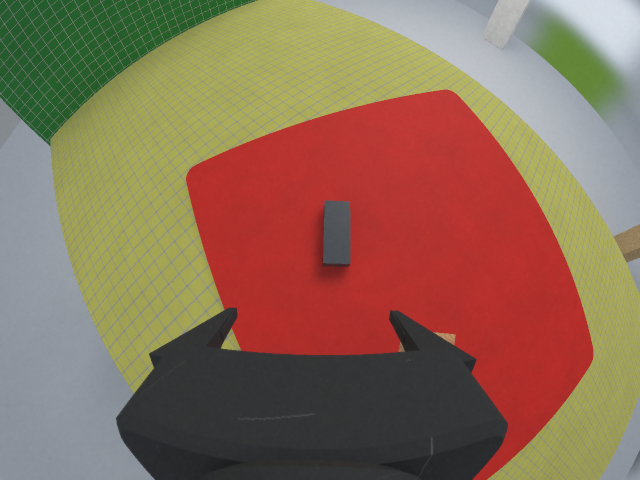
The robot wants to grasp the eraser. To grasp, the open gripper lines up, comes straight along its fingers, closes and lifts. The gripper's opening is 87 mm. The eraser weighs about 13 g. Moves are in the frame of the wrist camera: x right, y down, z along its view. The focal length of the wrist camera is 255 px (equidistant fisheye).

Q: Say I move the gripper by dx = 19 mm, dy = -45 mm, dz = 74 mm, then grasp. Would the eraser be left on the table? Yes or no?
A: Yes

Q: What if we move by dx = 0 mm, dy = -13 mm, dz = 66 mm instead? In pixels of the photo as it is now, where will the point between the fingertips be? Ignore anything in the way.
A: [315, 276]

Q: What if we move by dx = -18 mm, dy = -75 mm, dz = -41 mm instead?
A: [264, 157]
